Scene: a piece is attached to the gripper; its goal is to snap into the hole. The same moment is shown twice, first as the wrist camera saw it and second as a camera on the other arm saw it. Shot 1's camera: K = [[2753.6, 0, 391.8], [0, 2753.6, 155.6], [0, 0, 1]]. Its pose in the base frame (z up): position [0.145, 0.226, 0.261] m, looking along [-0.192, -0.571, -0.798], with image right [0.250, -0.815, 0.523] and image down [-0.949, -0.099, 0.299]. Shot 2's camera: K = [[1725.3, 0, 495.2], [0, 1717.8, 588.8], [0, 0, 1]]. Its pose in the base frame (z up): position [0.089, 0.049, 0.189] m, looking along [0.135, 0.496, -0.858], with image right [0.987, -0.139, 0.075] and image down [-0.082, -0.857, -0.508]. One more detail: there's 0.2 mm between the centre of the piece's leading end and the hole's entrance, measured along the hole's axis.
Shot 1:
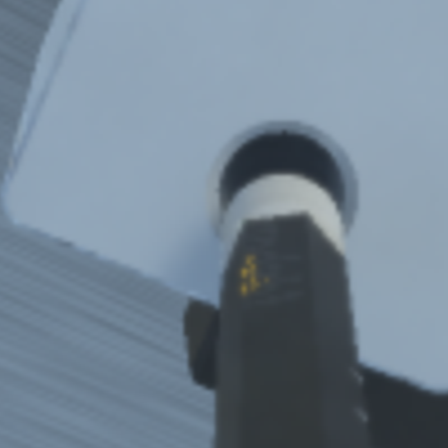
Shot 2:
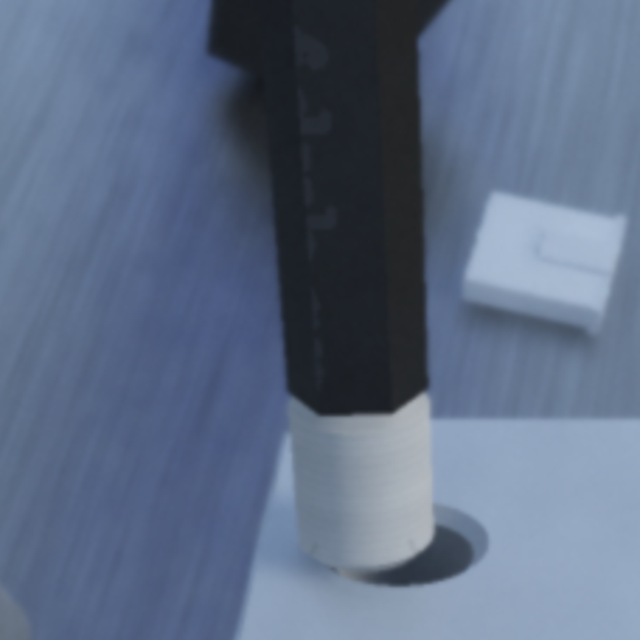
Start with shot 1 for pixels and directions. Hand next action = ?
Move the piece 2.7 mm up in the image. Then push it straight in.
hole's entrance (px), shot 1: (282, 195)
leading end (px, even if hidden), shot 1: (282, 230)
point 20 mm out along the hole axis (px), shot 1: (292, 261)
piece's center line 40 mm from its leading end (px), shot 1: (288, 383)
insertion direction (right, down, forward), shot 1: [-0.07, -0.22, 0.97]
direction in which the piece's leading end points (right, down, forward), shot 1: [-0.05, -0.21, 0.98]
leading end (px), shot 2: (366, 546)
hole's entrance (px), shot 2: (403, 542)
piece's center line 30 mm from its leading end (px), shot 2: (343, 106)
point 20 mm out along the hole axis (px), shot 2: (394, 267)
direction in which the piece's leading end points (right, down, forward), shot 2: [0.01, 0.87, 0.50]
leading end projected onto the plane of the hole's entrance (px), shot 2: (366, 549)
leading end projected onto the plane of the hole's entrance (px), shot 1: (281, 229)
